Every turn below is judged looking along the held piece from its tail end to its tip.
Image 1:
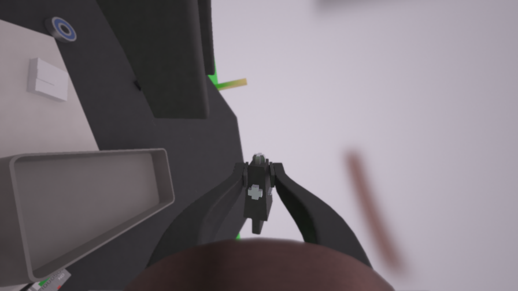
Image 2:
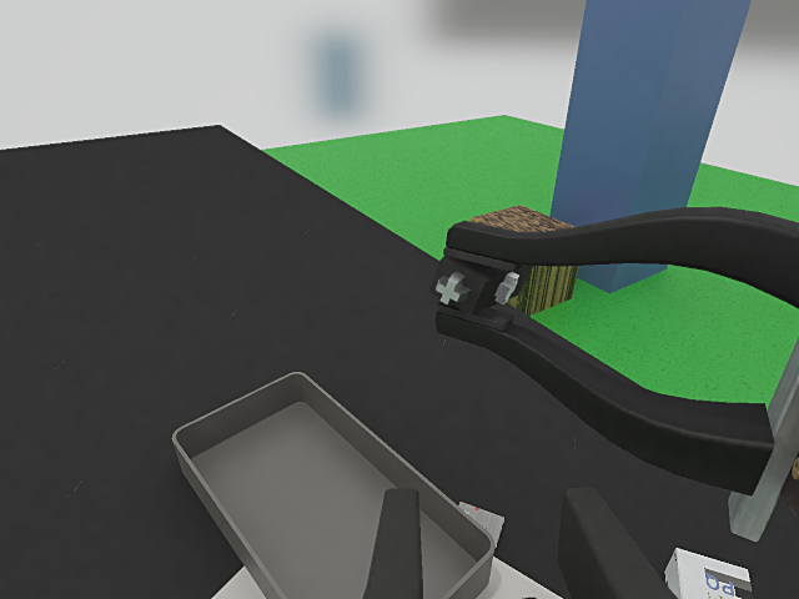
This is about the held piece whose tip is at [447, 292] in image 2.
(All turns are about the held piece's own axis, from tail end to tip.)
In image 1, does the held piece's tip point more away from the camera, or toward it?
Toward

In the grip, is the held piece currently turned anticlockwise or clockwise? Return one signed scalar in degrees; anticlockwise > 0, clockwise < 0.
+13.7

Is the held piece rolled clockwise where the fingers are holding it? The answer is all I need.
No

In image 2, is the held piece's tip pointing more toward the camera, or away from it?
Toward
